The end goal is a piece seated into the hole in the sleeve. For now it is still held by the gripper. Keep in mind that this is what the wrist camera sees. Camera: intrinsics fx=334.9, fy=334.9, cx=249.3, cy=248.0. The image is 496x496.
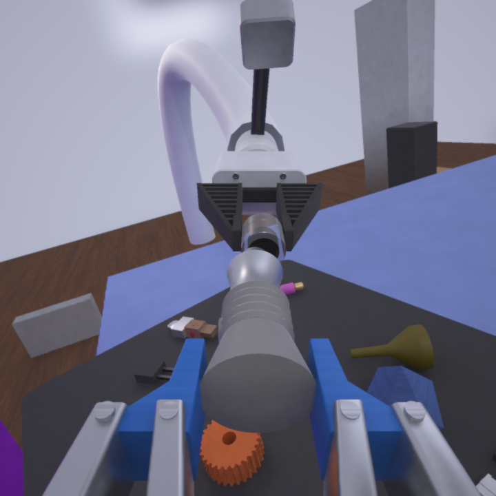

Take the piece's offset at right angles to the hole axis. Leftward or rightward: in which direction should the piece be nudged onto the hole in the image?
Rightward
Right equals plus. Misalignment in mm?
-4.5 mm
